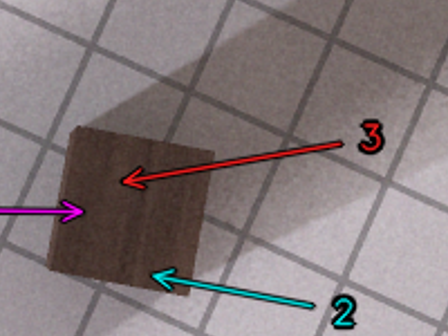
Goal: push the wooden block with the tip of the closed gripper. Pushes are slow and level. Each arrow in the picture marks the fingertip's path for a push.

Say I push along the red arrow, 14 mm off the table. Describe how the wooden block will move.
It slides, and turns counterclockwise by about 40° (seen from above).
